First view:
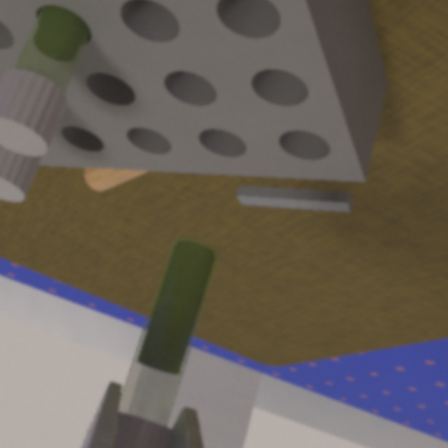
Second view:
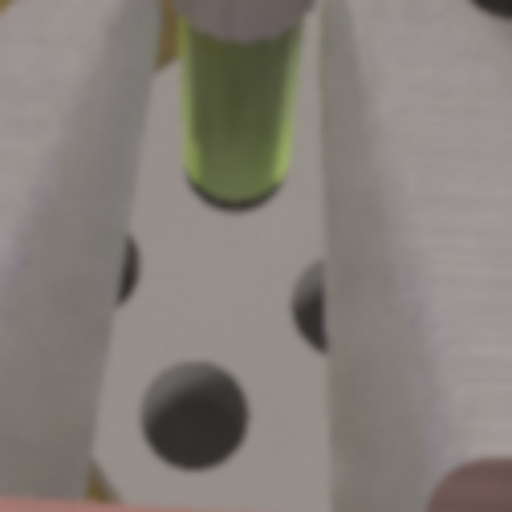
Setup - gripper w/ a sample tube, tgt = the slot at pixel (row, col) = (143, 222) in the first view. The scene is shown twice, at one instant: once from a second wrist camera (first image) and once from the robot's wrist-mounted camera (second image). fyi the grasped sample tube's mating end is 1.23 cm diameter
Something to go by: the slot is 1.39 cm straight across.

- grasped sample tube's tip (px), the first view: x=197, y=245
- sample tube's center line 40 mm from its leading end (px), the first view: x=146, y=402
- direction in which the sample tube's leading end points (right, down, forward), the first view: [0.29, -0.91, 0.30]
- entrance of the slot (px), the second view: x=235, y=163
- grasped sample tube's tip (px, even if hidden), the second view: x=236, y=152
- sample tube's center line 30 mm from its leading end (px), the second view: x=240, y=36
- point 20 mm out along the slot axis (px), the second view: x=237, y=112
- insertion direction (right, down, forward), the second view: [0.01, 0.43, 0.90]
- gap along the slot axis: 35.7 mm
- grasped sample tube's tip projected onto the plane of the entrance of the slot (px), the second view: x=232, y=240
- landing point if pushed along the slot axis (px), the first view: x=234, y=125
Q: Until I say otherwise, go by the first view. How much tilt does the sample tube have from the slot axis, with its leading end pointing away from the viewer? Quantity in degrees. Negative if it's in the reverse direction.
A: -3.6
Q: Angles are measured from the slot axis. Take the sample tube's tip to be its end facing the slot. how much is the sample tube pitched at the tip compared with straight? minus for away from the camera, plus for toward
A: +3.6°
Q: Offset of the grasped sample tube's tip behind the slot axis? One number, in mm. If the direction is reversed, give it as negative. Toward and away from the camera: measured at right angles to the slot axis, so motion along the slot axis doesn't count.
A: -10.6
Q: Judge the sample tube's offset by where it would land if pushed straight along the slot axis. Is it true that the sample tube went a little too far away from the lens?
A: No
